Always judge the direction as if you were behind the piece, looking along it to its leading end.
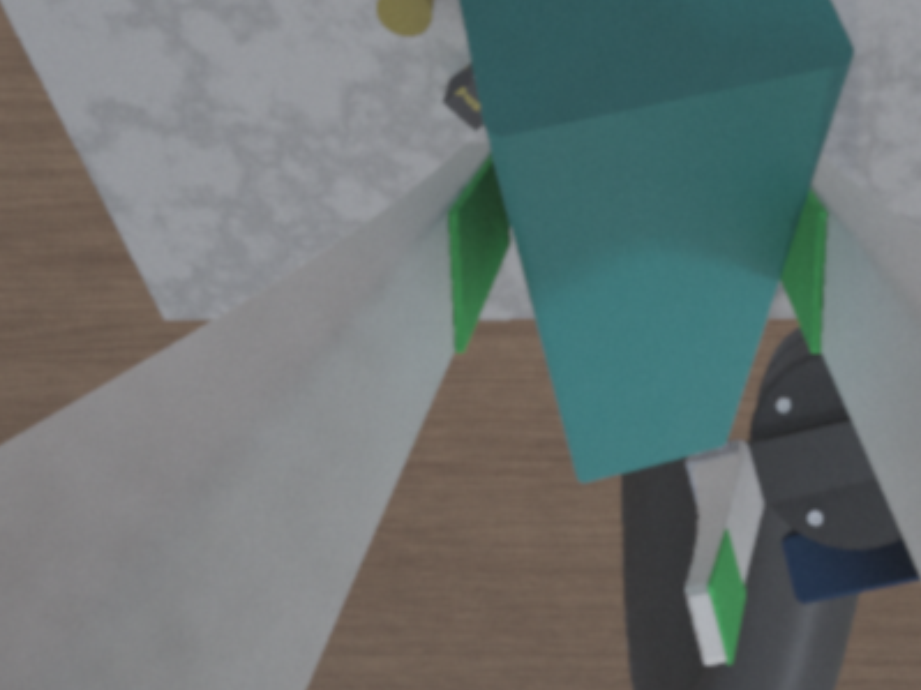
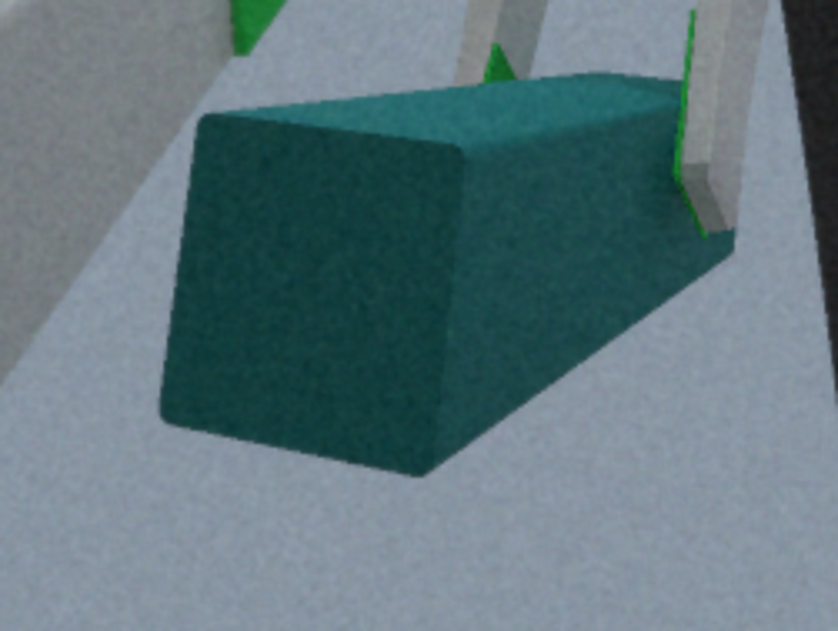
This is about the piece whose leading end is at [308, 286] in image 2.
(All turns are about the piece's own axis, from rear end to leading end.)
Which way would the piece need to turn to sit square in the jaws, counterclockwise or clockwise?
clockwise
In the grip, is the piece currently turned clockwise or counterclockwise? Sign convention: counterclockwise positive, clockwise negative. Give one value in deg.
14
